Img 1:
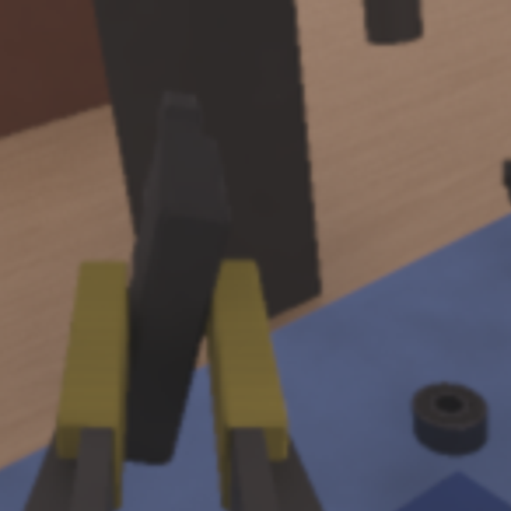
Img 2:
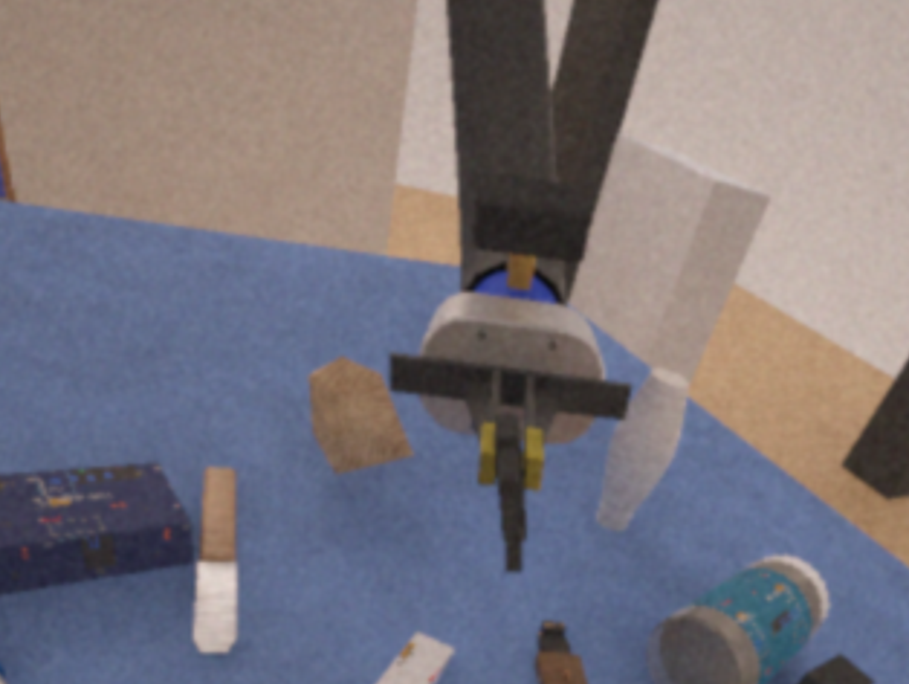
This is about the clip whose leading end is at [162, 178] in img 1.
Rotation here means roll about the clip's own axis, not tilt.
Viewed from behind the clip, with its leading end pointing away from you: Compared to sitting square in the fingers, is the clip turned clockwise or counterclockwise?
Clockwise
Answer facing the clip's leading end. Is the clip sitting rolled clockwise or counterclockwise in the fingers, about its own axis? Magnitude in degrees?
10° counterclockwise
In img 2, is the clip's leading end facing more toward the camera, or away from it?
Toward
